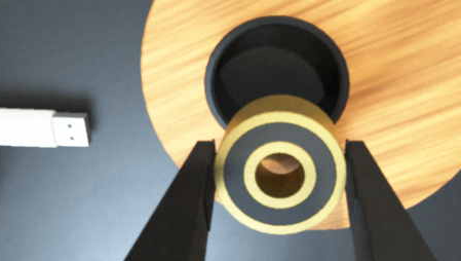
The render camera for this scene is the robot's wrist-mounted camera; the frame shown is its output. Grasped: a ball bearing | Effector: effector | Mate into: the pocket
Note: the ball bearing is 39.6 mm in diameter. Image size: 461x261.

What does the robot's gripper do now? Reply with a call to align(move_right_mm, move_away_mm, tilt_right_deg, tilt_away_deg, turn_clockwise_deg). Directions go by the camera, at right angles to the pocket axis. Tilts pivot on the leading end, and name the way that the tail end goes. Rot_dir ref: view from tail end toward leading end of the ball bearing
align(-1.4, -21.2, 1, 10, 0)

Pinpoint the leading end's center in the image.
(281, 152)

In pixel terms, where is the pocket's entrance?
(276, 89)

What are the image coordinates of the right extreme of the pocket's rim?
(340, 89)

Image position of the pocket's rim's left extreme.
(213, 88)

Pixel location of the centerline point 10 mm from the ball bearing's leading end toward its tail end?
(280, 164)

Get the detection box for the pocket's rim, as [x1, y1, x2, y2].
[213, 26, 340, 144]

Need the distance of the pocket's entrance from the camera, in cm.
15.7 cm

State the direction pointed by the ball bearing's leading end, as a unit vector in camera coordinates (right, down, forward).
[0.02, -0.34, 0.94]

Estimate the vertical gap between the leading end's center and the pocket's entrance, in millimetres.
3.9

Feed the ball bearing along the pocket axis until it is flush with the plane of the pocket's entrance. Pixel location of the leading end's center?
(281, 146)

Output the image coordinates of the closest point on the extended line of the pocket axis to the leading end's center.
(276, 94)
